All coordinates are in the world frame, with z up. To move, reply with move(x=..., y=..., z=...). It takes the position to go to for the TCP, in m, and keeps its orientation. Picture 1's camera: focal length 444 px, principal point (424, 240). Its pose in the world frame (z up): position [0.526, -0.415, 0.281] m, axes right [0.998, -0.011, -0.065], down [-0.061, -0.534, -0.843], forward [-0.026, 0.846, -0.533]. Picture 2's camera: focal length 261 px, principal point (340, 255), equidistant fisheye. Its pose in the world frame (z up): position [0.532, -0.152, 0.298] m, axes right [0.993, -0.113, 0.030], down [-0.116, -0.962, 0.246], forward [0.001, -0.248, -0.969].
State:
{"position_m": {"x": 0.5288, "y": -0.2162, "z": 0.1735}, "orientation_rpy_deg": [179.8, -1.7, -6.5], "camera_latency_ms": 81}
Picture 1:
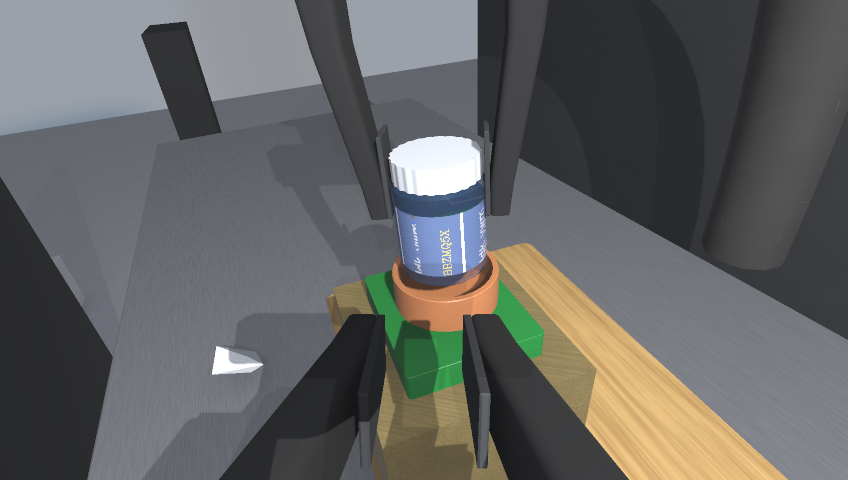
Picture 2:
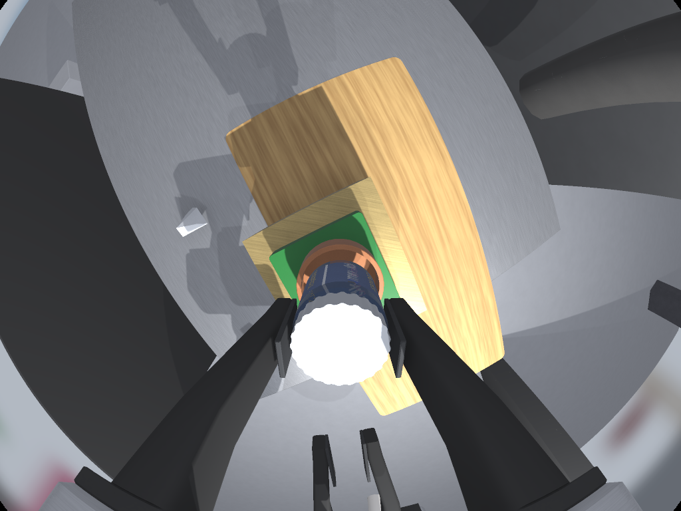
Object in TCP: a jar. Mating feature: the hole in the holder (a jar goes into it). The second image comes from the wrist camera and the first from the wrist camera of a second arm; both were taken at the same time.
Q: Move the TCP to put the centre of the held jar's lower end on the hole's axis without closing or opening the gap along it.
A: move(x=0.5291, y=-0.2143, z=0.1735)
